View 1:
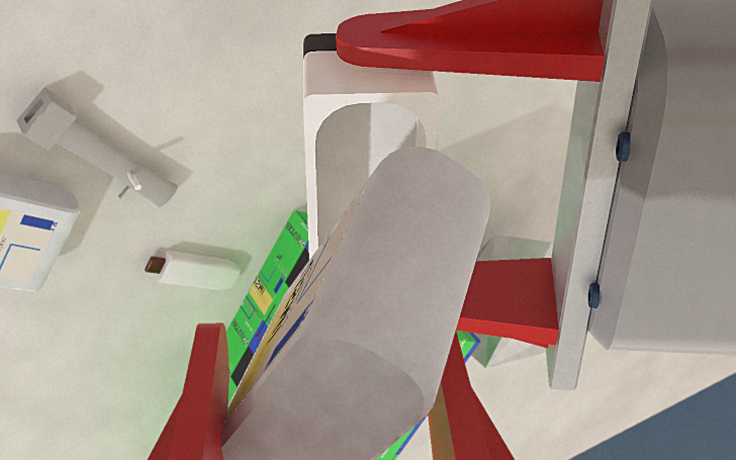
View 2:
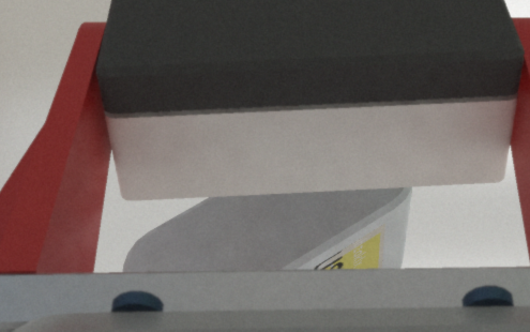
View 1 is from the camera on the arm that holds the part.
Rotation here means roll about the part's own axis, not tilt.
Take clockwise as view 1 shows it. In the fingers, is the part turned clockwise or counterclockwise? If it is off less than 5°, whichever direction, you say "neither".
Clockwise
